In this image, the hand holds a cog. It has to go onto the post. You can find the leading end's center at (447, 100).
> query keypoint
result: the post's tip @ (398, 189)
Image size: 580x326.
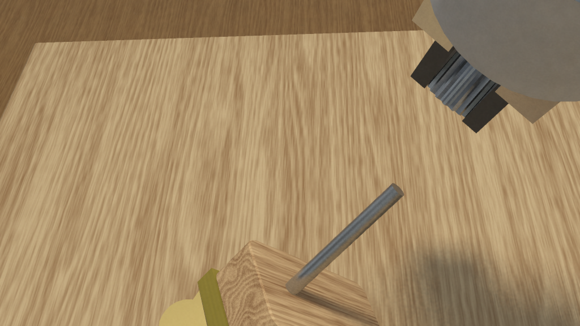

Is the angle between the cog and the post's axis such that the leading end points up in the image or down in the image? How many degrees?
5 deg down
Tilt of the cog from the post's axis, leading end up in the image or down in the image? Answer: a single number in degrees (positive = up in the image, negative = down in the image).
-5
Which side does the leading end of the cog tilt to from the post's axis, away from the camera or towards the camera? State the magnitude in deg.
1 deg away
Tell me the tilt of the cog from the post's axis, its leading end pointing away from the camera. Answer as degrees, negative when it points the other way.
+1
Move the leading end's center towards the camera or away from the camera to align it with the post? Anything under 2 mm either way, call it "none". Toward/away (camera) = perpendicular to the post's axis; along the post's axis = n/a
Towards
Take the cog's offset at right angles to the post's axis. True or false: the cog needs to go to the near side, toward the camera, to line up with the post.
True
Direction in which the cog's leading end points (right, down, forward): [-0.58, 0.73, 0.37]
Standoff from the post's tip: 33 mm
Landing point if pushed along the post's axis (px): (391, 154)
